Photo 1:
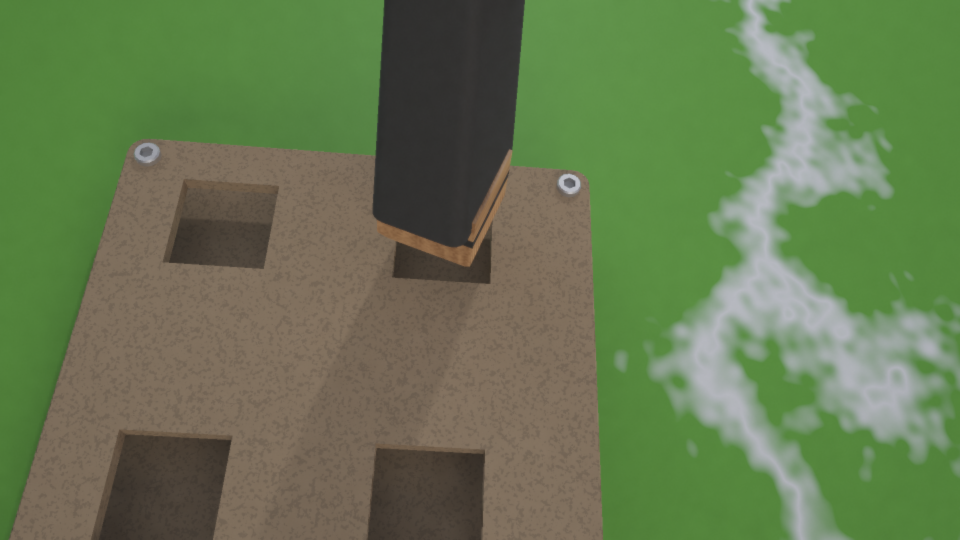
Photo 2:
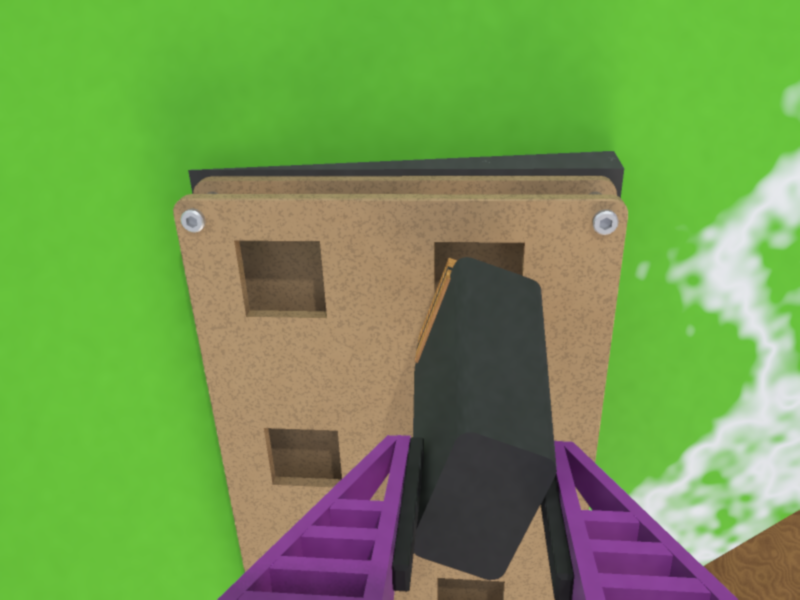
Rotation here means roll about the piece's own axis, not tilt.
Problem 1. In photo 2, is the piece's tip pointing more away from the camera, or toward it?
Away

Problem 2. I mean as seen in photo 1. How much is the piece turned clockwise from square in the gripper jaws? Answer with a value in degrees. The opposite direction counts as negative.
+19.8
